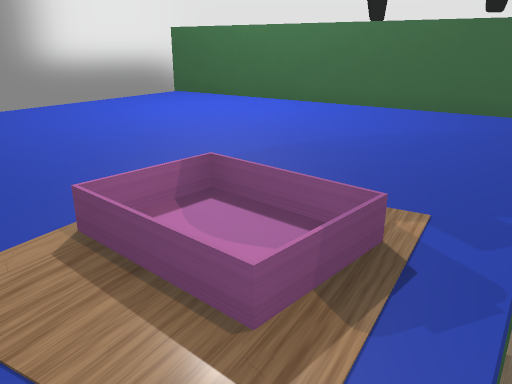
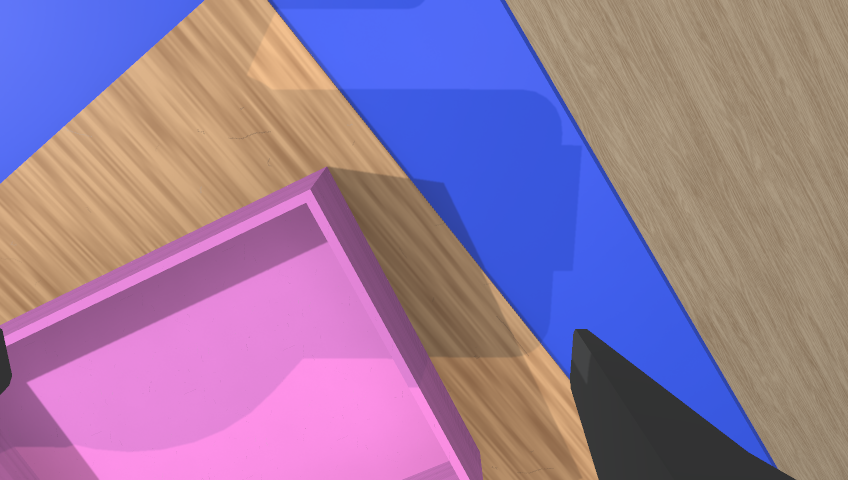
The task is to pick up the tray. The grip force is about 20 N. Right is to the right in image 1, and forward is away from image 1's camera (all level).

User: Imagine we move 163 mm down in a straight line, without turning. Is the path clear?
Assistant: Yes.
